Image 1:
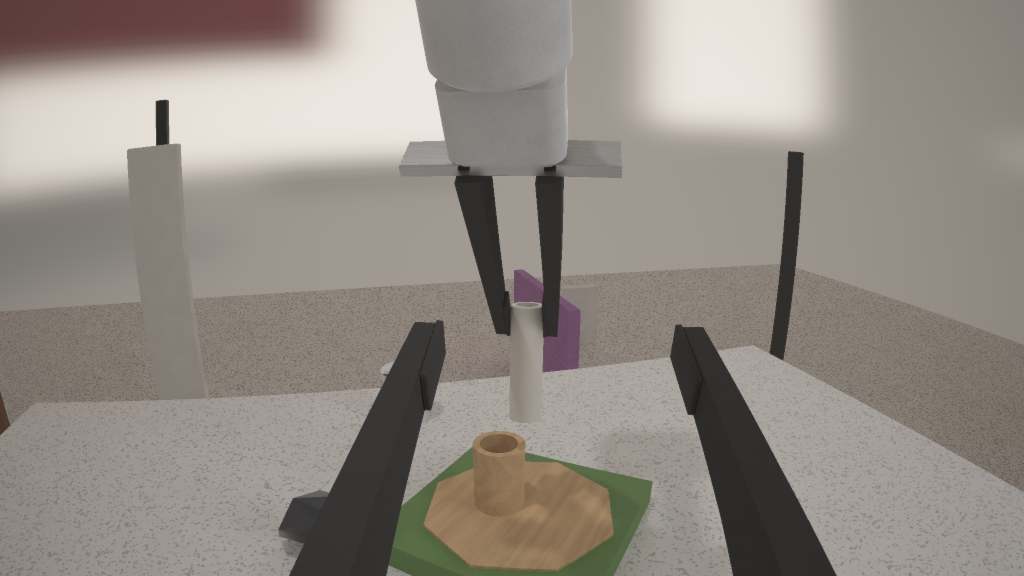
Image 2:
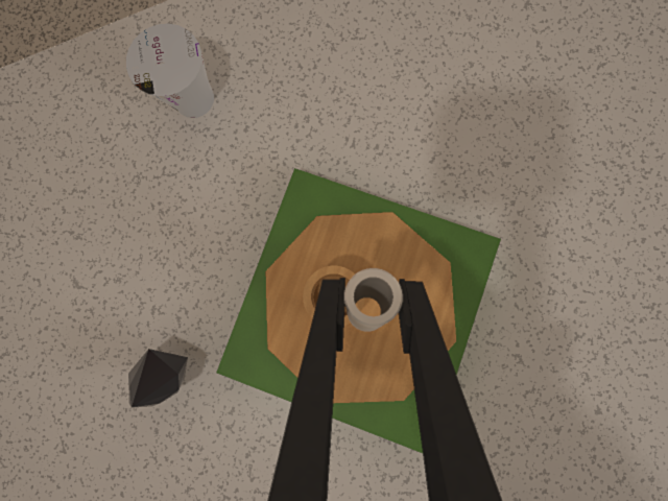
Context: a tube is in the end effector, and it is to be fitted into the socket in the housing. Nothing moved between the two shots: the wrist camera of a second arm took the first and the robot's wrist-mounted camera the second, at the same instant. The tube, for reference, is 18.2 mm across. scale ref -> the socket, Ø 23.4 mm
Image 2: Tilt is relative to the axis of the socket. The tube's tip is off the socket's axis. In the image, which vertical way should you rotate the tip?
Up

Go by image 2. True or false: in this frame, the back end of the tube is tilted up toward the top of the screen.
True

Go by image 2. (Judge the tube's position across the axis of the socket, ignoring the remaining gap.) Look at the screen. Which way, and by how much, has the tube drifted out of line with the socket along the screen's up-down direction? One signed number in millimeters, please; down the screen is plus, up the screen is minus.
+7.1 mm

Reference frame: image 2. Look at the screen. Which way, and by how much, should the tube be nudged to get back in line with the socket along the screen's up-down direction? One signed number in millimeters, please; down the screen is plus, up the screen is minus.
-7.1 mm

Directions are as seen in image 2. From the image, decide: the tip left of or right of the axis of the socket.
Right
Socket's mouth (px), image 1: (499, 443)
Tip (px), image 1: (525, 417)
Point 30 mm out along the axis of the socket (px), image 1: (498, 398)
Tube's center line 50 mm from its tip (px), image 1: (526, 332)
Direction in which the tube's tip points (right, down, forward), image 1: [-0.01, 0.99, 0.16]
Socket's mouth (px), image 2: (333, 296)
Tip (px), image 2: (367, 311)
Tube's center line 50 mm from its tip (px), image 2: (371, 301)
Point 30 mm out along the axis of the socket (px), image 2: (330, 295)
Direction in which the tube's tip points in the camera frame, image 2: [0.04, 0.21, 0.98]
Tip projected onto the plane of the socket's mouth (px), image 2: (365, 310)
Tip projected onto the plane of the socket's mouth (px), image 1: (524, 450)

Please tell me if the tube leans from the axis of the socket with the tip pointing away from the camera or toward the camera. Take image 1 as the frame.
Toward

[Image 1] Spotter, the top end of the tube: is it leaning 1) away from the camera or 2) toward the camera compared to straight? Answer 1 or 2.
1
